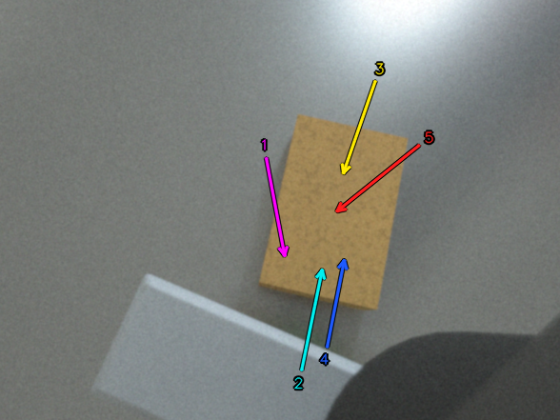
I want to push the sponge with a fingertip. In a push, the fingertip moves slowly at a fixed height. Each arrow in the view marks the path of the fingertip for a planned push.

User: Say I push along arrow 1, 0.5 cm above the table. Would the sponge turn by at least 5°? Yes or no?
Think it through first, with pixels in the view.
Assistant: The push goes from [266, 158] to [284, 255].
In the view, it goes mostly down.
The center of mass is at [331, 213].
The push's line passes left of the center of mass.
Pushing down, left of the center of mass, turns it counterclockwise.
Answer: Yes
